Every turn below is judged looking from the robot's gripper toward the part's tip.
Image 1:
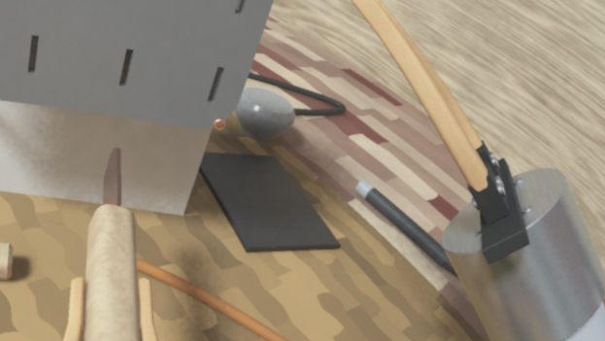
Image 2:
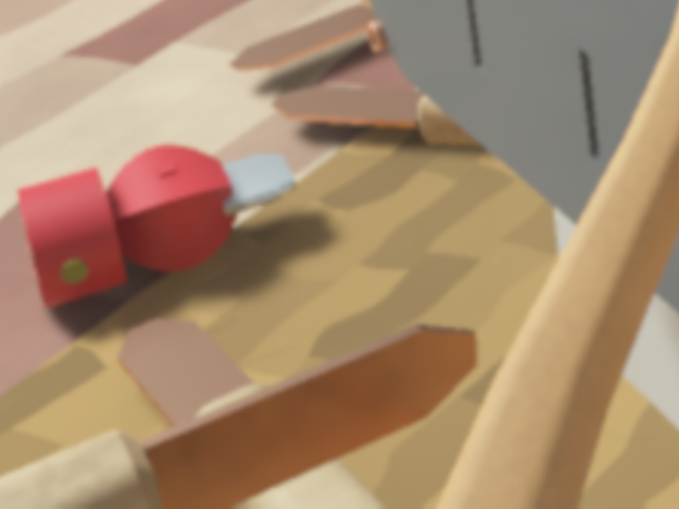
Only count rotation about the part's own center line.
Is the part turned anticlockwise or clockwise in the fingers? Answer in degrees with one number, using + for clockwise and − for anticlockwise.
+19

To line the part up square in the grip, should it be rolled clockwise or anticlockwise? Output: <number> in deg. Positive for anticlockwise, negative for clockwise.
+19

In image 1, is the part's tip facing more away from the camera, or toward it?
Away
